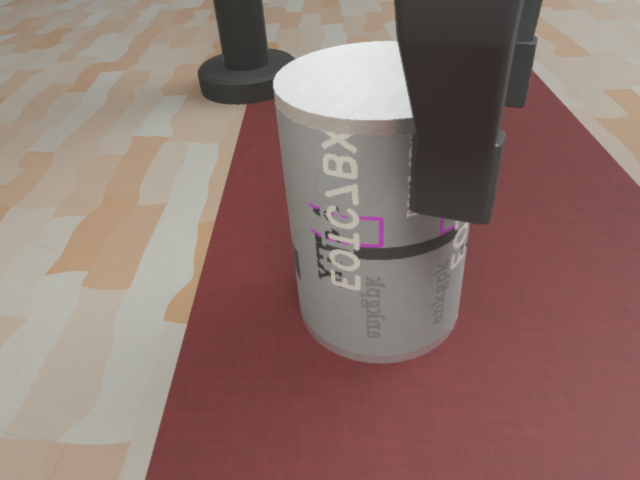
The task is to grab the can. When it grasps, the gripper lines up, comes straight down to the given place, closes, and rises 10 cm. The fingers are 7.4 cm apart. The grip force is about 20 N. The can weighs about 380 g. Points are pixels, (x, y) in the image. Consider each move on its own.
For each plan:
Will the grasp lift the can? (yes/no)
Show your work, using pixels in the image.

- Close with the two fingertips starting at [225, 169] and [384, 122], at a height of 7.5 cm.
Way in: a finger hits the can at [384, 42].
Answer: no

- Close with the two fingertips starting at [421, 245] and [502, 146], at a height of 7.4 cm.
Way in: clear.
The fingers overlap it by 3.6 cm from their tips.
They meet a corner or a slope.
That's too steep for friction to hold.
Answer: no
